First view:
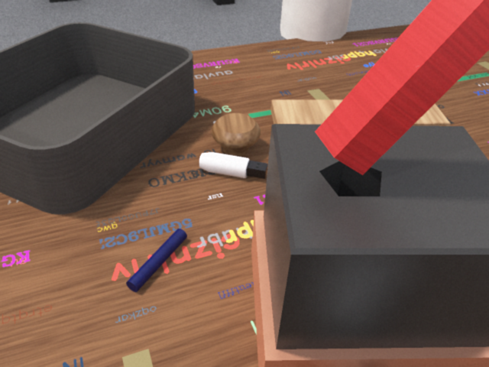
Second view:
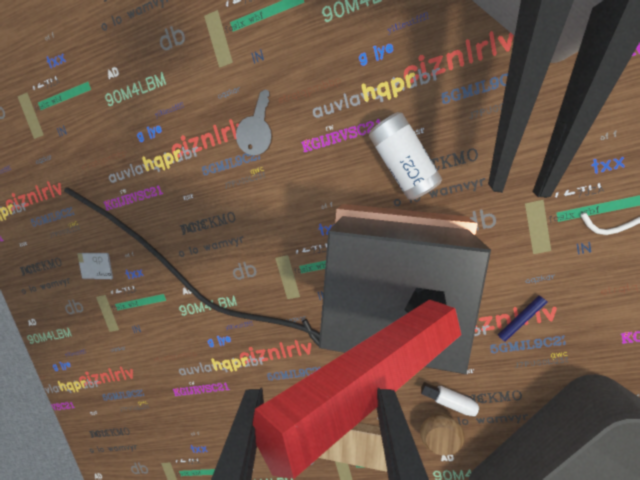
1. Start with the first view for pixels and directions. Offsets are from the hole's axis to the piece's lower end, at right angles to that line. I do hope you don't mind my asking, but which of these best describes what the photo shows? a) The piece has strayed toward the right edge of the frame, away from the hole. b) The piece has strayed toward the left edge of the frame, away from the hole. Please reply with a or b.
b

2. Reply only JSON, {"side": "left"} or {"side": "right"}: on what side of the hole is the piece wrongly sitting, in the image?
{"side": "left"}

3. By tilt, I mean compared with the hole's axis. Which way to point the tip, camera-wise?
Away from the camera.

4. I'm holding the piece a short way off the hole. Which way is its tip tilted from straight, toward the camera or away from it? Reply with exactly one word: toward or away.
toward

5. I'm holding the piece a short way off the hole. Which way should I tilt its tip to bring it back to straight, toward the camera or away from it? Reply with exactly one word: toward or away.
away

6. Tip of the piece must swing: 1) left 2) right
2

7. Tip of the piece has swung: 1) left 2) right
1
